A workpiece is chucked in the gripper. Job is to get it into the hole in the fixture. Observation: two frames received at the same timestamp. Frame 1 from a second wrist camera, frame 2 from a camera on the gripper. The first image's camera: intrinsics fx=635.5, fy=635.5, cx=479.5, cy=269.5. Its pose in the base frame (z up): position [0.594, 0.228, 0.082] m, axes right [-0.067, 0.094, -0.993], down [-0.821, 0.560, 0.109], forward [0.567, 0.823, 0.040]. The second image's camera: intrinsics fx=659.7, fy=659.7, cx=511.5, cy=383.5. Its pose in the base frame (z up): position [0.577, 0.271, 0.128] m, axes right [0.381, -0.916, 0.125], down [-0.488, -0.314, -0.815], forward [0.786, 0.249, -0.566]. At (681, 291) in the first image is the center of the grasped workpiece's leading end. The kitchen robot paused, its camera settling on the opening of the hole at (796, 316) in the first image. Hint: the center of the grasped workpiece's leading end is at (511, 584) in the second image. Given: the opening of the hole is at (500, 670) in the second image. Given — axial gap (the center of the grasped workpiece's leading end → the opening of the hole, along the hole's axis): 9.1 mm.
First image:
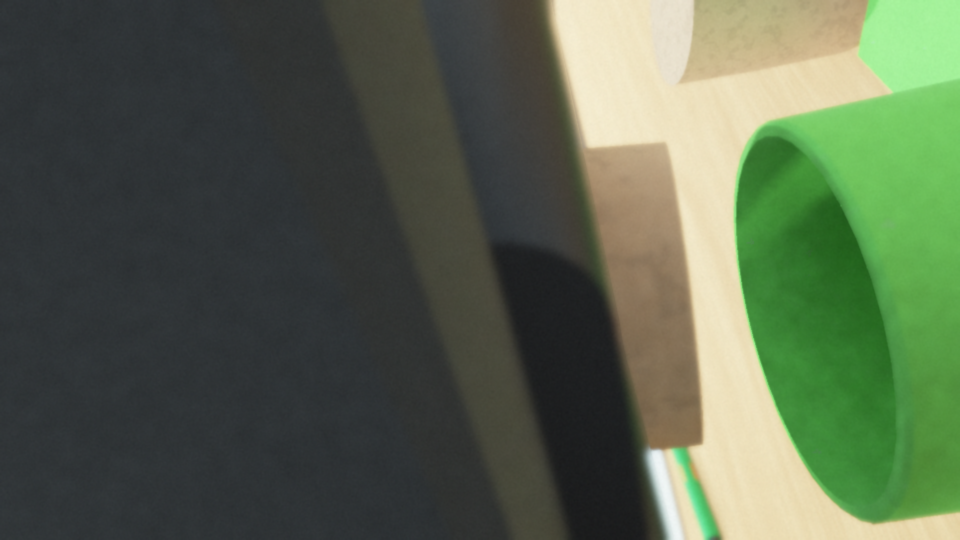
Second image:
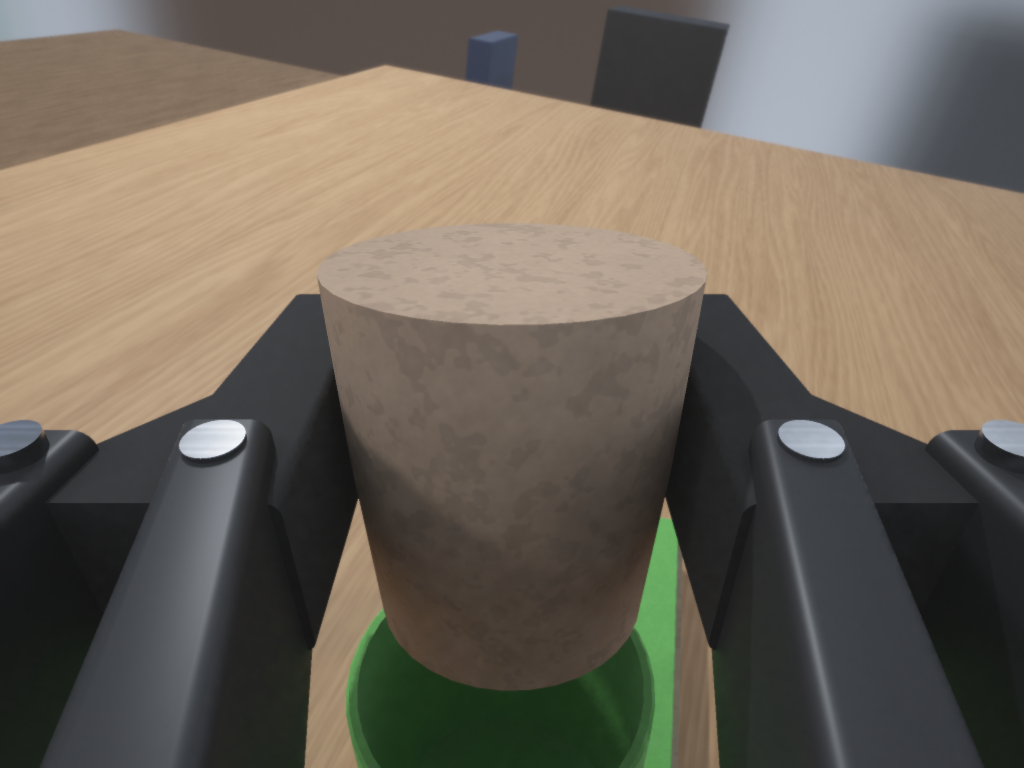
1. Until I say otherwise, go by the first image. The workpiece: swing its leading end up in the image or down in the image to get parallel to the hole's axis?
Up

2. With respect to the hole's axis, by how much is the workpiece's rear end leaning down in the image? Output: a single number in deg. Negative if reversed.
-5.3

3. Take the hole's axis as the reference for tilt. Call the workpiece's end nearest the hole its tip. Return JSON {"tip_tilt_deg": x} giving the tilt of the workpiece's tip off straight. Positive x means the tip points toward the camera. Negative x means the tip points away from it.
{"tip_tilt_deg": 6.3}

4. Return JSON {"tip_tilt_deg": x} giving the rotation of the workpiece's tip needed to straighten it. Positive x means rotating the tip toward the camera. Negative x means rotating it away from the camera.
{"tip_tilt_deg": -6.3}

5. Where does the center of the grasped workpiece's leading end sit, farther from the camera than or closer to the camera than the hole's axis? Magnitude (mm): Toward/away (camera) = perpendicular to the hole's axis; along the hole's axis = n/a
Farther, 3.2 mm
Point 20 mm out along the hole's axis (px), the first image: (582, 354)
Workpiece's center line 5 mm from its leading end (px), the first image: (630, 296)
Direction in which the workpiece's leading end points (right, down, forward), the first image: [0.96, -0.11, -0.25]
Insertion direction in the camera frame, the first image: [0.97, -0.20, -0.13]
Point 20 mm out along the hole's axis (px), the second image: (499, 553)
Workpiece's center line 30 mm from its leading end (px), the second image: (512, 348)
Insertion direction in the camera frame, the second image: [0.00, 0.84, 0.55]
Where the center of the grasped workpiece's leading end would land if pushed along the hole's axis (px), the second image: (511, 632)
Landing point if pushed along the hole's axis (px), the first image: (774, 273)

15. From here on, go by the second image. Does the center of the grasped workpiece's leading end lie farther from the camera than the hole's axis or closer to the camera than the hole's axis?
Farther

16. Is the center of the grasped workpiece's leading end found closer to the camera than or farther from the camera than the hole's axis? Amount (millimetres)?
Farther, 5.2 mm
